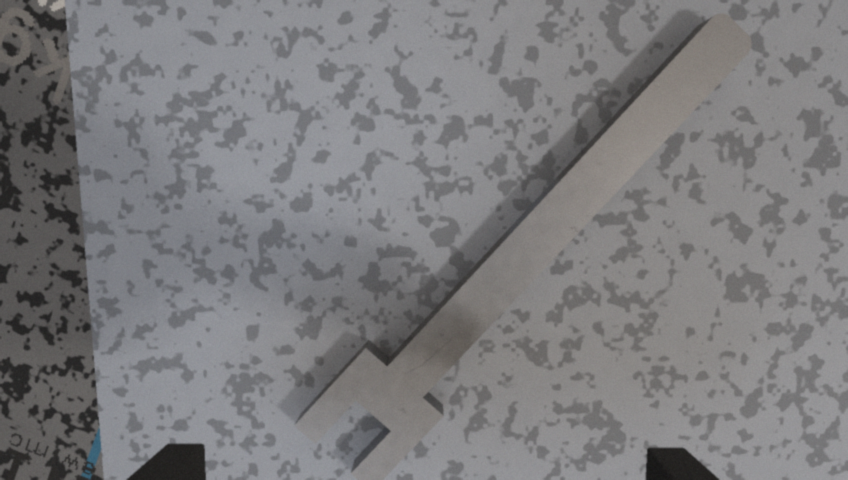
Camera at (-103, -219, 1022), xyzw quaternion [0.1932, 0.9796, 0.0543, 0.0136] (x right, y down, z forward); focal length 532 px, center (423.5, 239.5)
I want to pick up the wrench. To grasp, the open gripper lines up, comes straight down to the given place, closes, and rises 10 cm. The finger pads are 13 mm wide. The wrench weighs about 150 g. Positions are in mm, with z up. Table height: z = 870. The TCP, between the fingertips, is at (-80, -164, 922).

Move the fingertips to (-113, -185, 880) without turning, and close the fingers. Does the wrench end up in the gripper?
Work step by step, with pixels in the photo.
Open fingertips: (344, 281) and (669, 283)
Their height above the table: 10 mm
Way in: clear.
Between the pads: nothing. They close 2 mm short of it.
Answer: No.
